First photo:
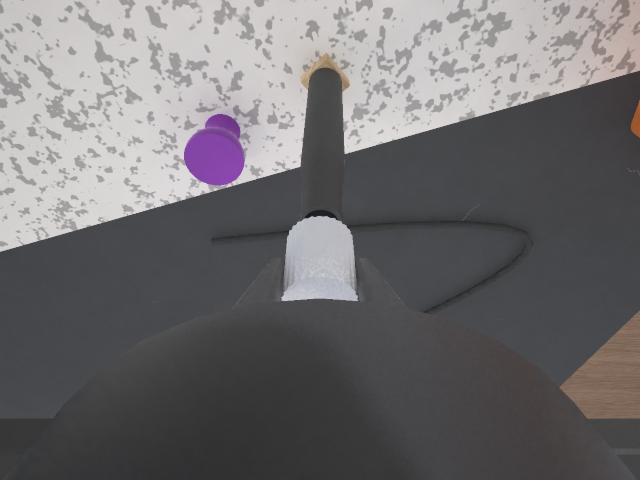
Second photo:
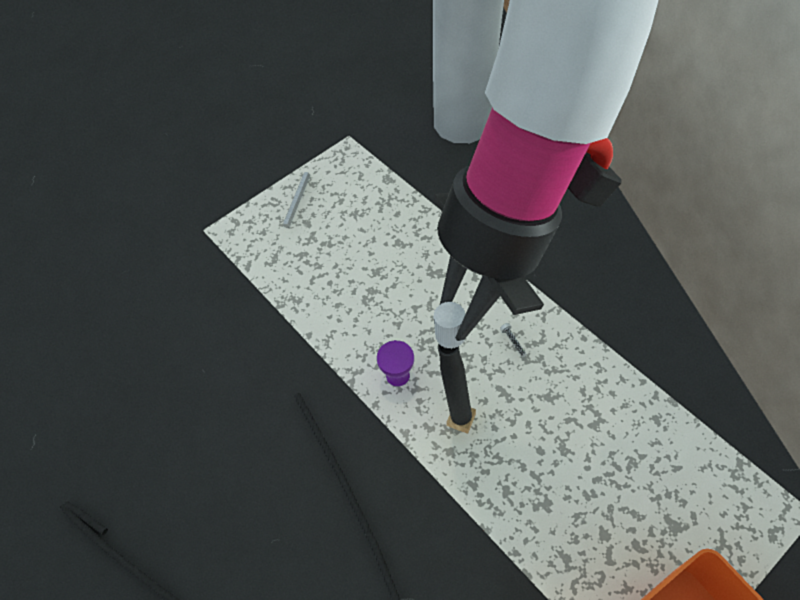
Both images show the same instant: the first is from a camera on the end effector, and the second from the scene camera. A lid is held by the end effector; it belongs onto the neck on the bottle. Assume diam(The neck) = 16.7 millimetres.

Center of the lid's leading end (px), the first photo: x=319, y=241
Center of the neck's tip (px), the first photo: x=320, y=223
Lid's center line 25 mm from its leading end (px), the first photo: x=319, y=295
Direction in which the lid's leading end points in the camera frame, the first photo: [0.00, -0.66, 0.75]
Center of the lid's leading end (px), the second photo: x=450, y=335
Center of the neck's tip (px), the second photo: x=448, y=346
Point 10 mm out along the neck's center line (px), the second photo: x=446, y=339
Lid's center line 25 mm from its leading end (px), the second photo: x=449, y=316
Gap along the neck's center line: 13.6 mm
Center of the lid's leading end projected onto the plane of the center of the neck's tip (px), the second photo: x=452, y=344
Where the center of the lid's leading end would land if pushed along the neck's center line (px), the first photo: x=320, y=216
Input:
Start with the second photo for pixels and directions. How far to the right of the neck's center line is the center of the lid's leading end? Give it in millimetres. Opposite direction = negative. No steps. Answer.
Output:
3.5
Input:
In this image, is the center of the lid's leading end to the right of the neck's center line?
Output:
Yes
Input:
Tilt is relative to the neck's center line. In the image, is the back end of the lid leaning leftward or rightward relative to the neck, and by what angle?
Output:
Rightward, 3.7°
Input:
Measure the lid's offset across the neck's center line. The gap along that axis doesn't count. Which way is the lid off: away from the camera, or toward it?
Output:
away
